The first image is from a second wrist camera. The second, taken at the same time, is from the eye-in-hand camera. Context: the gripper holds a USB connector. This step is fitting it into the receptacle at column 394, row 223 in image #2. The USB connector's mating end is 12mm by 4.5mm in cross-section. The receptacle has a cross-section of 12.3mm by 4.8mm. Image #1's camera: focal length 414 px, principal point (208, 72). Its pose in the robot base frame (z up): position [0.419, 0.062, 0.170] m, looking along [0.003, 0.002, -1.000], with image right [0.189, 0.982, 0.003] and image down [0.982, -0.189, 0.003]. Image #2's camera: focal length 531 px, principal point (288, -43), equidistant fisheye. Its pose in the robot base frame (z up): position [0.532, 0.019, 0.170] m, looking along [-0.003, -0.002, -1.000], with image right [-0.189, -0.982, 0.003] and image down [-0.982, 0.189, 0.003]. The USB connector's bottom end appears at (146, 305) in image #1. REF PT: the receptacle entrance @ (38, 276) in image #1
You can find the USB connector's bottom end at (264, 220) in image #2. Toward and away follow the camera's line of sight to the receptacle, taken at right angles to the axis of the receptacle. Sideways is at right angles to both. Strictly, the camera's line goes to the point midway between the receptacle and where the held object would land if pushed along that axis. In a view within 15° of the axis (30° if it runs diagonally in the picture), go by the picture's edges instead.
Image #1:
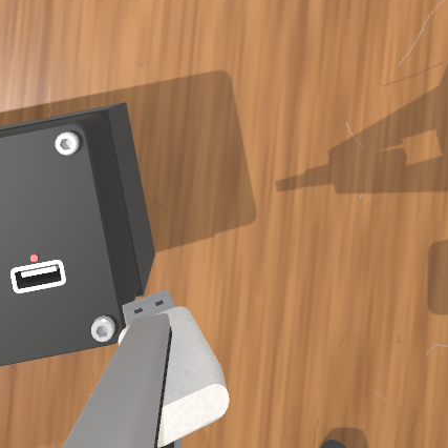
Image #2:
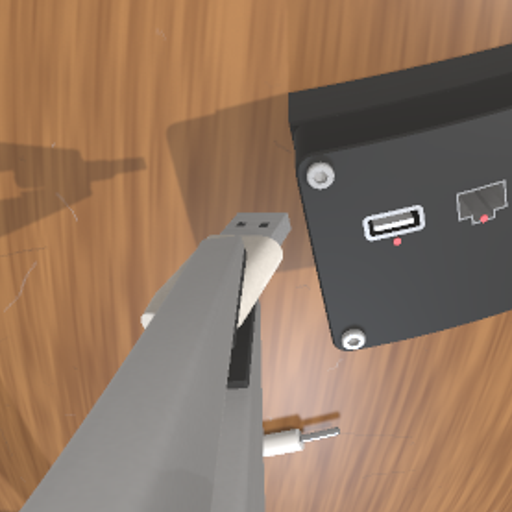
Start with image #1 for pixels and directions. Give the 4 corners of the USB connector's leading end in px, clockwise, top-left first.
(121, 304), (167, 288), (170, 305), (125, 322)
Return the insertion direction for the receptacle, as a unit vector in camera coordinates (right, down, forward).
[0.00, 0.00, 1.00]
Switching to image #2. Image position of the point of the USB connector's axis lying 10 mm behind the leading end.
(247, 243)
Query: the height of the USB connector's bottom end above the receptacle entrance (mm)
5.5
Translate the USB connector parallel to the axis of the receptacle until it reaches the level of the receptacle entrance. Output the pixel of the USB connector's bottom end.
(265, 209)
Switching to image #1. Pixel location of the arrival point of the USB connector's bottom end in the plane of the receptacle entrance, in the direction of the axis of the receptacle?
(149, 293)
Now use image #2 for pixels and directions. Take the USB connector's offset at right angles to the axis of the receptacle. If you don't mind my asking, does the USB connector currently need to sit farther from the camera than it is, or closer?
farther
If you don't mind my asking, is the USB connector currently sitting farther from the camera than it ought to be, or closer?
closer
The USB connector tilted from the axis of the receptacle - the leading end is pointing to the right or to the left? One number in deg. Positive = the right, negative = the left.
19
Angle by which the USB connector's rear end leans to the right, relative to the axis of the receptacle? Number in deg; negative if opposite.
-19
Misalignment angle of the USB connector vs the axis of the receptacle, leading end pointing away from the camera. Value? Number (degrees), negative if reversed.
0
